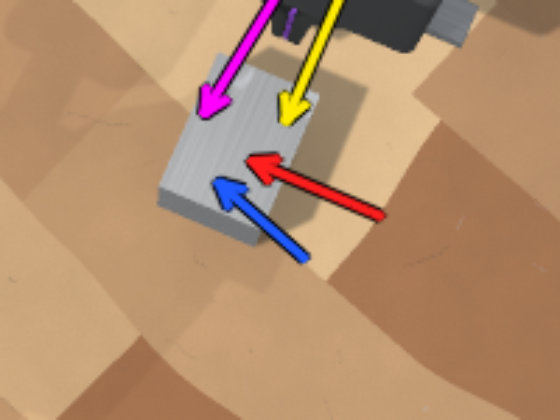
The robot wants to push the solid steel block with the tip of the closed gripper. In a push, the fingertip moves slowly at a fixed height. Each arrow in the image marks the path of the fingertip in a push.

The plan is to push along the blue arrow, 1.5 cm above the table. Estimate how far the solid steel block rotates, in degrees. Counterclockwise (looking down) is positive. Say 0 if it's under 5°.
-35
